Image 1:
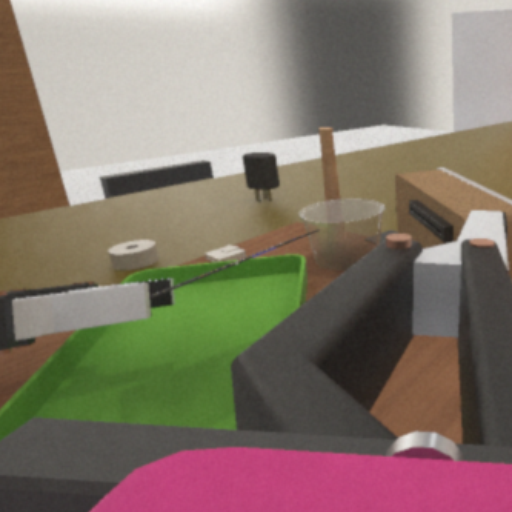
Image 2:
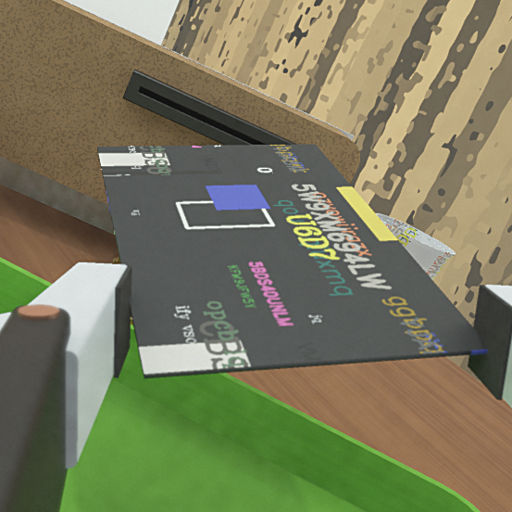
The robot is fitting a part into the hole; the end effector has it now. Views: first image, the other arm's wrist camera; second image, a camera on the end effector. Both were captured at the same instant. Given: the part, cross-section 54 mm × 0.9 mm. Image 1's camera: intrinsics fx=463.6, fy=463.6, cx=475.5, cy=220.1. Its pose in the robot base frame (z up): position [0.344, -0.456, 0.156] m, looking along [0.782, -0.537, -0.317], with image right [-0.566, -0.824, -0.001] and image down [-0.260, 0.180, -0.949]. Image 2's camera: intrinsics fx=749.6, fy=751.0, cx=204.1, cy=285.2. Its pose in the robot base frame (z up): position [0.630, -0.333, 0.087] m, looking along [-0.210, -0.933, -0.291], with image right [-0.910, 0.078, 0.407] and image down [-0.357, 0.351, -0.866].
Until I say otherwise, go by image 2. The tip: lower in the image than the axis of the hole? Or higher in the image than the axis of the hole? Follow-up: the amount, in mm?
1.3 mm higher
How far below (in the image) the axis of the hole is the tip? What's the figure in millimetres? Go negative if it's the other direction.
-1.3
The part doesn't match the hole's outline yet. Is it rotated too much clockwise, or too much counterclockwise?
It's rotated too much counterclockwise.
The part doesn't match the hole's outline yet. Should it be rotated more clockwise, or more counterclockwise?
It should be rotated more clockwise.
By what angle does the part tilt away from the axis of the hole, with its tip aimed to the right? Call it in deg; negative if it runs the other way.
-14
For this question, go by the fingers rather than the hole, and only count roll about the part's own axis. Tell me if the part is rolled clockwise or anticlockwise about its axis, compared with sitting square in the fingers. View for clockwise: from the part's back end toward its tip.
clockwise
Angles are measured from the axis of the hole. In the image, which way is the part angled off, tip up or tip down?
Tip up
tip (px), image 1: (302,236)
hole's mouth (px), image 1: (424,220)
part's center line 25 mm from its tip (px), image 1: (258,253)
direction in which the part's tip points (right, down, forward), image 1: [0.69, -0.35, 0.63]
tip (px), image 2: (209,146)
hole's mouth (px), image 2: (213,123)
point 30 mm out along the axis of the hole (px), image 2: (210,133)
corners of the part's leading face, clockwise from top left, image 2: (103,146), (310,144), (309,147), (103,149)
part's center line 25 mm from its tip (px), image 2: (232,190)
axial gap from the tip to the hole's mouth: 74.1 mm
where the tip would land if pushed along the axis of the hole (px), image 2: (219,120)
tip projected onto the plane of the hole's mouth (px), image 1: (425,217)
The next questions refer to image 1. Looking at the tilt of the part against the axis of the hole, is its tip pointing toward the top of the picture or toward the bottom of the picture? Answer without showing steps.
up
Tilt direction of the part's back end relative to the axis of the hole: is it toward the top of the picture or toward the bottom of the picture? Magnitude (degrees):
13° down
